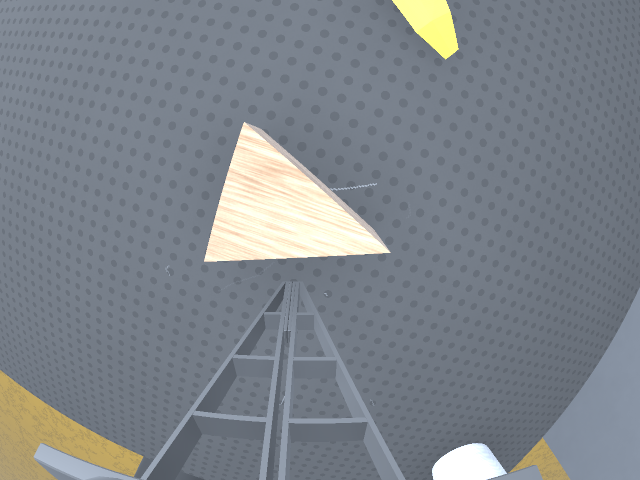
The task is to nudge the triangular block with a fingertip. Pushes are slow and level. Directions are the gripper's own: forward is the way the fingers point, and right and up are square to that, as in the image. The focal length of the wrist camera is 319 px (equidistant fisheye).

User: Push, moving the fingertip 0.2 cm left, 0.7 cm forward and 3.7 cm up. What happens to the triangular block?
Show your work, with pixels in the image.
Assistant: The push goes from [292, 287] to [285, 205].
In the image, it goes mostly up.
The center of mass is at [283, 205]. Projected to the push's height, it's at [285, 201].
The push's line passes through the center of mass.
Pushing up, through the center of mass, slides it with almost no turn.
Answer: It slides along with almost no turn.

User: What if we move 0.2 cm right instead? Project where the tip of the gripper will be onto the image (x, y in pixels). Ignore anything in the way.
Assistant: [297, 287]

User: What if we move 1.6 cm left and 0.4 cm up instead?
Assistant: [256, 278]

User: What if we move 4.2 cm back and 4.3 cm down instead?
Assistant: [292, 420]

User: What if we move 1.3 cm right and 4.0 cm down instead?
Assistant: [319, 350]
